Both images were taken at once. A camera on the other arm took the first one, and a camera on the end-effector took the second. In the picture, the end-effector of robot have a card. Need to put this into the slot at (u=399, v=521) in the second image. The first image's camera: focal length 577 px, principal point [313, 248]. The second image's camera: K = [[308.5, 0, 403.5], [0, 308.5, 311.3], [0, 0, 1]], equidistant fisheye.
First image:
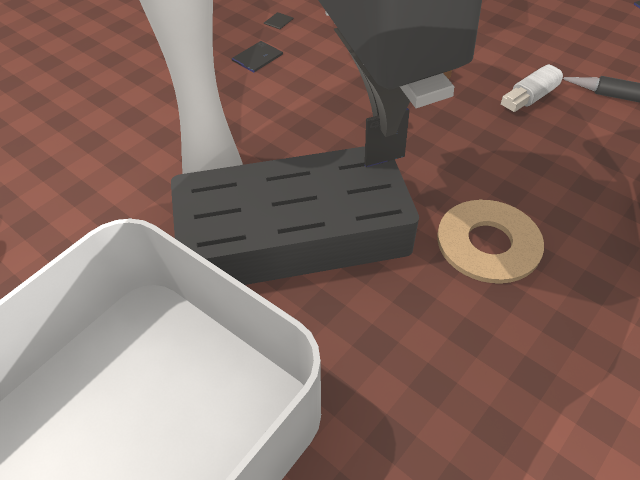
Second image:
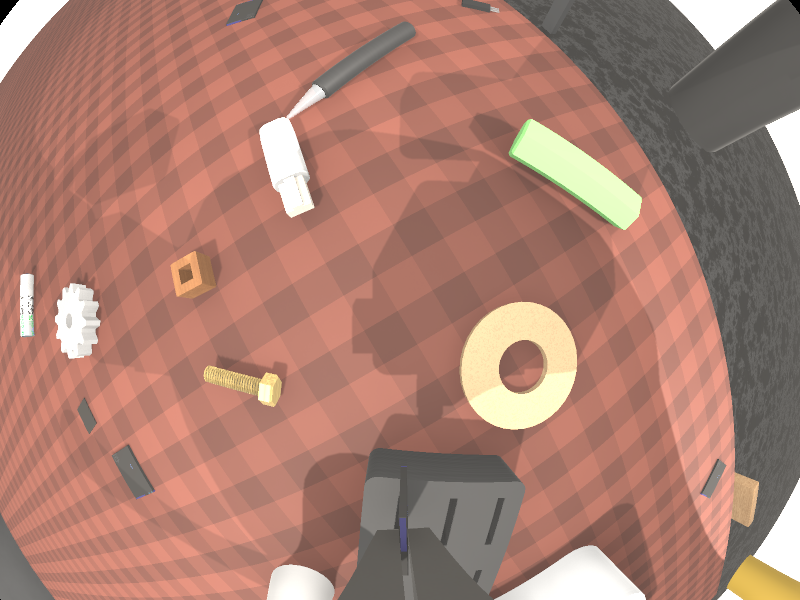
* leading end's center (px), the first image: [384, 161]
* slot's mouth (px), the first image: [360, 164]
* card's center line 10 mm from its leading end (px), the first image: [385, 147]
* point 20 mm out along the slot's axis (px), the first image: [362, 137]
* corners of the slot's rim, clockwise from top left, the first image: [338, 166], [380, 159], [382, 163], [339, 169]
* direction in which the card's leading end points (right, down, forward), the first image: [0.04, 0.66, 0.75]
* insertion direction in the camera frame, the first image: [0.02, 0.62, 0.78]
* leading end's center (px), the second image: [404, 493]
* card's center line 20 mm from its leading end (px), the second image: [404, 524]
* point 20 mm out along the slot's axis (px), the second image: [400, 554]
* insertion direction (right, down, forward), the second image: [-0.04, 0.04, 1.00]
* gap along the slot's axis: 0.2 mm
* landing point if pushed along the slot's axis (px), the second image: [404, 493]
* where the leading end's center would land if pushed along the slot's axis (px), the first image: [384, 161]
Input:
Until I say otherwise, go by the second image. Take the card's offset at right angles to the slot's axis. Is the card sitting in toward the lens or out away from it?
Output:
in
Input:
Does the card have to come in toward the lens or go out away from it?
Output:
out
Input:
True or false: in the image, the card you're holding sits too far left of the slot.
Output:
False
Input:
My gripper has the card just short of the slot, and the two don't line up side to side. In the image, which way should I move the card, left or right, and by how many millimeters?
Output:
Left, 2.8 mm
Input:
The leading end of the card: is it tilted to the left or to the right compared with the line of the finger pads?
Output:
right
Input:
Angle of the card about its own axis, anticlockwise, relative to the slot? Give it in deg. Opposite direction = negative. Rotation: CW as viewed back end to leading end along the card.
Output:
+8
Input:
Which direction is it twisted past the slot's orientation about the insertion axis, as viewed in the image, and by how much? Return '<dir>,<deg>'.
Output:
counterclockwise,8
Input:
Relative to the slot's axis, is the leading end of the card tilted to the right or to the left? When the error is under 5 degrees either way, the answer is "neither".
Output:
neither
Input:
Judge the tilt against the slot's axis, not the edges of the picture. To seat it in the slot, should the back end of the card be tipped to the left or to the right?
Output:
right
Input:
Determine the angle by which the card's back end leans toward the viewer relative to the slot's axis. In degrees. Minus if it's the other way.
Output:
0
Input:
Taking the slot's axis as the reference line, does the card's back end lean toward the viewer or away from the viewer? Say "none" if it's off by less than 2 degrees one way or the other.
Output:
none
